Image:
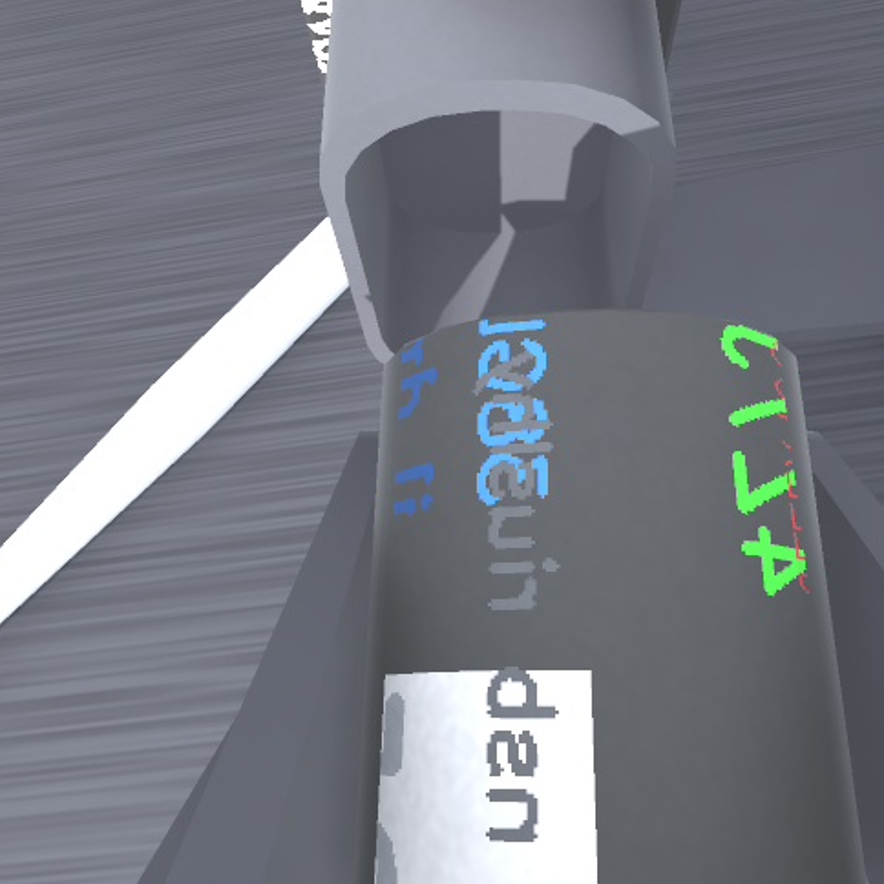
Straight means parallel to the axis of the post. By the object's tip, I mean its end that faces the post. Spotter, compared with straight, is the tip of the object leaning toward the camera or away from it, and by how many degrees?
Toward the camera, 4°

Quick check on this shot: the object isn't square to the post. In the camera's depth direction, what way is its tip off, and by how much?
Toward the camera, 4°

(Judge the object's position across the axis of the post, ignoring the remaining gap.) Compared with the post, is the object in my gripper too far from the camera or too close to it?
It's too far from the camera.

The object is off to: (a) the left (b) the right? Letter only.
b

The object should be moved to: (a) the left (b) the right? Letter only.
a

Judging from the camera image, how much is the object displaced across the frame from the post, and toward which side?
7 mm toward the right

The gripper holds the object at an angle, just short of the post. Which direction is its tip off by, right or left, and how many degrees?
Right, 2 degrees

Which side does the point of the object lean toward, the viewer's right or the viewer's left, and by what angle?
The viewer's right, 2°
